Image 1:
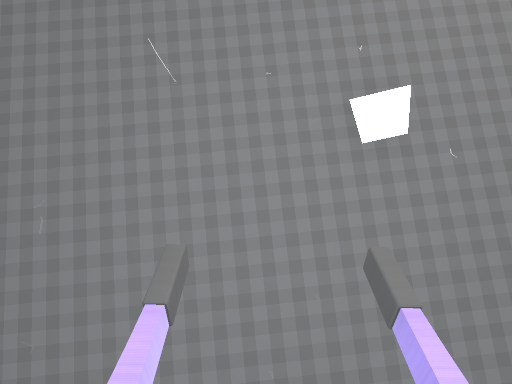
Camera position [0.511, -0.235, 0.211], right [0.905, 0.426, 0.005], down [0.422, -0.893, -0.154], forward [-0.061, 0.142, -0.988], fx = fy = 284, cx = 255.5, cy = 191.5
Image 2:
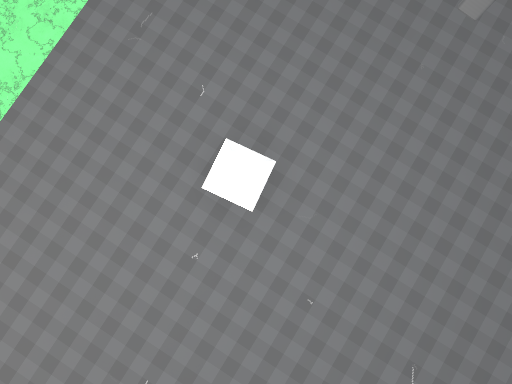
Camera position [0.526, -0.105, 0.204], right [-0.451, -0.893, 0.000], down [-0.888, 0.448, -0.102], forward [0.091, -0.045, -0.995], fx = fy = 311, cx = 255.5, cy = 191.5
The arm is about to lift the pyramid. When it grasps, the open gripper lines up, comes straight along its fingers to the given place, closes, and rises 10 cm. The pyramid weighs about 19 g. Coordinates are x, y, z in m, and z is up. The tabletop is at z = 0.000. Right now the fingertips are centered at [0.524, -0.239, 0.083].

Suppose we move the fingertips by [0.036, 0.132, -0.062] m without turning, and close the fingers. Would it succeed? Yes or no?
Yes
